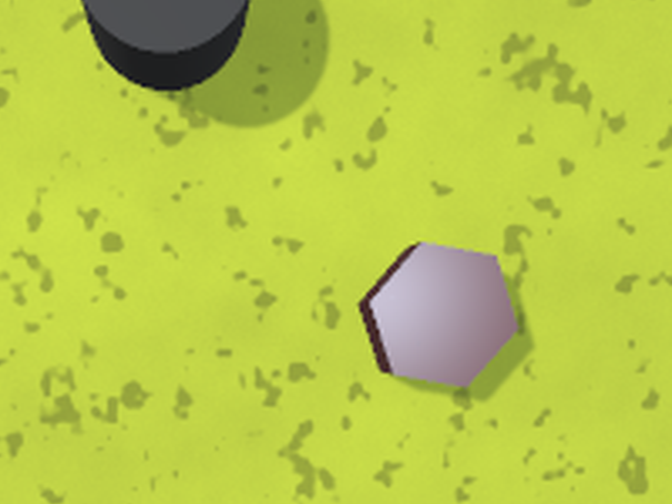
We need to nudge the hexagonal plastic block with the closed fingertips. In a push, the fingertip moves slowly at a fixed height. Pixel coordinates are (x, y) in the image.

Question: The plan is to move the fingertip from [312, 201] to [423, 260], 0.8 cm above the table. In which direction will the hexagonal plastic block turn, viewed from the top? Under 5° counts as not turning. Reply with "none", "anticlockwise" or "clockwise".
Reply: clockwise
